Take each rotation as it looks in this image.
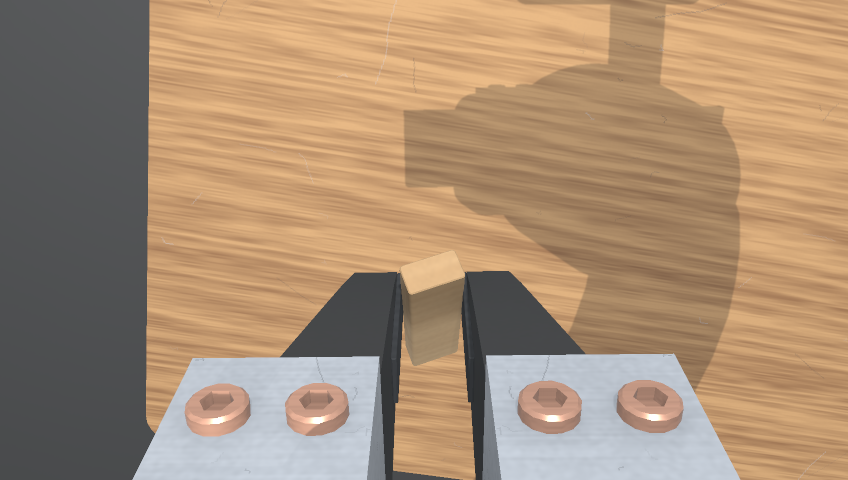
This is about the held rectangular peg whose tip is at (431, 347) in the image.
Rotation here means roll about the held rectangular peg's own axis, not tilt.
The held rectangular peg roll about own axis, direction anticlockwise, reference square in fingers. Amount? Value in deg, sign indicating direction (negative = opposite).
19
